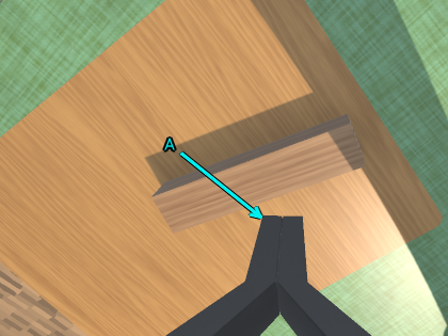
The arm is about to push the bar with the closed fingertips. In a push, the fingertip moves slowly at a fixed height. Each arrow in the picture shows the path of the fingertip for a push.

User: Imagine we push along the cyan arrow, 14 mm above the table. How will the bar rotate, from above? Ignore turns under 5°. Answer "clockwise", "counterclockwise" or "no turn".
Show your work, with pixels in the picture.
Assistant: The push goes from (181, 153) to (260, 216).
In the picture, it goes mostly right.
The center of mass is at (259, 174).
The push's line passes below the center of mass.
Pushing right, below the center of mass, turns it counterclockwise.
Answer: counterclockwise
